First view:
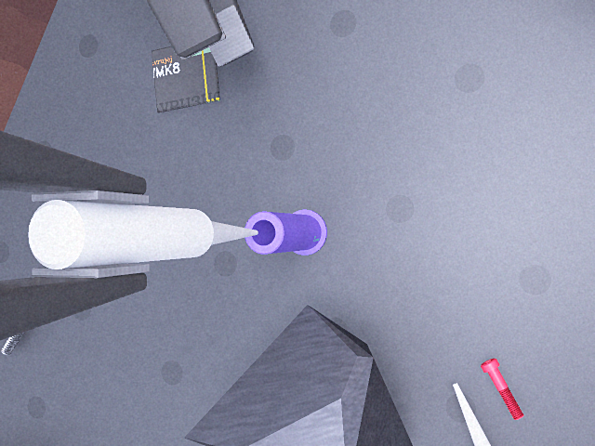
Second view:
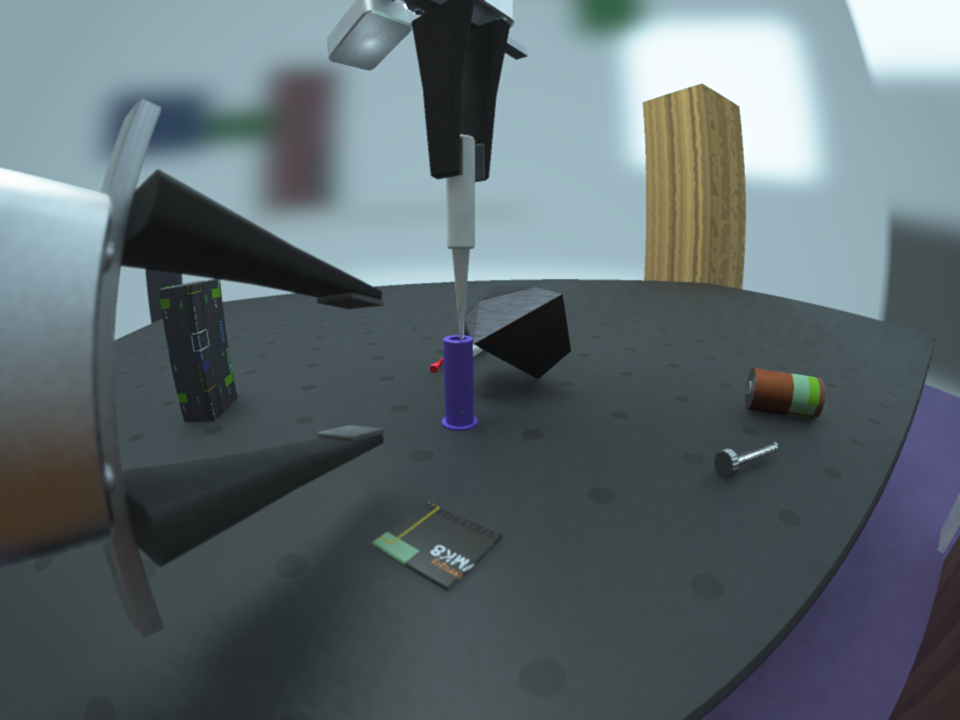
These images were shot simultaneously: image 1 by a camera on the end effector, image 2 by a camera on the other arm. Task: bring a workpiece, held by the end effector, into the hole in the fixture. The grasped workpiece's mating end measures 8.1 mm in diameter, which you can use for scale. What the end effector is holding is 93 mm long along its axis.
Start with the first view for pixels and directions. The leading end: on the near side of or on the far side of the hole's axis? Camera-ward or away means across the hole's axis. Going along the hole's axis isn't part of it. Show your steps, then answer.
The first view: leading end at [255, 232], hole at [263, 232]
The second view: leading end at [461, 338], hole at [457, 338]
Let g be the gap along the axis, d the offset away from the first view's camera, and s the offset downward in the first view
s ≈ -0.1 mm
In the first view it looks 2.5 mm out along the axis: 0.38 g + 0.92 d = 2.5
In the second view it looks -0.3 mm out along the axis: 0.97 g - 0.16 d + 0.16 s = -0.3
Solving: g = 0.1 mm, d = 2.7 mm
=> Far side
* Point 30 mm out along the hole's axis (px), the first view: [222, 233]
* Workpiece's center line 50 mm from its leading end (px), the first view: [177, 233]
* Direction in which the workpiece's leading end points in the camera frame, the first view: [0.32, 0.01, 0.95]
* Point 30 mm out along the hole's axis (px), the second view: [457, 274]
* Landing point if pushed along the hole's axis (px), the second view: [461, 339]
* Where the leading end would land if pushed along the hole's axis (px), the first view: [256, 232]
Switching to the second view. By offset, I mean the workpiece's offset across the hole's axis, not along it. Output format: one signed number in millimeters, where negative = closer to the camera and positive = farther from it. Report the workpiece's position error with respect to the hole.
-1.9
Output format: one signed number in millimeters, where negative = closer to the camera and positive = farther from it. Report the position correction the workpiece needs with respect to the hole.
1.9
